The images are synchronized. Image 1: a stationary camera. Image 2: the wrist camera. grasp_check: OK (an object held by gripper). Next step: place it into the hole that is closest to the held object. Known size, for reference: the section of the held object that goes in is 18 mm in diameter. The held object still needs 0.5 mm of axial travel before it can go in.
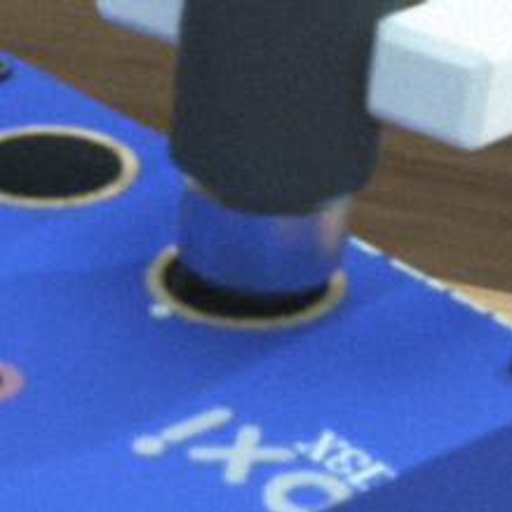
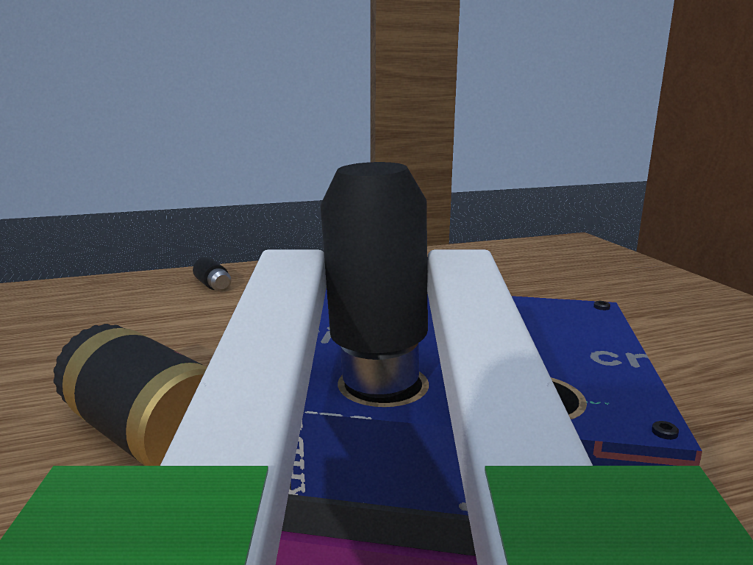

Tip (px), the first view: (255, 273)
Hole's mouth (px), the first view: (245, 279)
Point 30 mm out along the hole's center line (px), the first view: (260, 18)
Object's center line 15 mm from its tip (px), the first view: (272, 147)
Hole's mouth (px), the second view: (383, 383)
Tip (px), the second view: (381, 383)
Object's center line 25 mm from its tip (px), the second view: (376, 284)
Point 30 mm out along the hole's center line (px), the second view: (384, 262)
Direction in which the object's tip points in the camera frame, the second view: [0.04, 0.93, 0.37]
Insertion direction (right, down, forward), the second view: [0.00, 0.95, 0.33]
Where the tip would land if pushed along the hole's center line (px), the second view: (381, 385)
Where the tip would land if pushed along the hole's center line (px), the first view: (255, 277)

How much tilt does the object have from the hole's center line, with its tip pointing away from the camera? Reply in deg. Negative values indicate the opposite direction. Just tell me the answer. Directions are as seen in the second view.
2.6

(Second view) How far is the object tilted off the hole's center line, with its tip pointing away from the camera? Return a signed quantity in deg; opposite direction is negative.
2.6

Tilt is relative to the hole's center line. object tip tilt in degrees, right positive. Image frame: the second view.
2.5

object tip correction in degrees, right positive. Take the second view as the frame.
-2.5

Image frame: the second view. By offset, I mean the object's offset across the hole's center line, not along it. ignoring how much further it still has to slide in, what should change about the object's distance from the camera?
make it farther

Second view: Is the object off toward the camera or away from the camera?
toward the camera
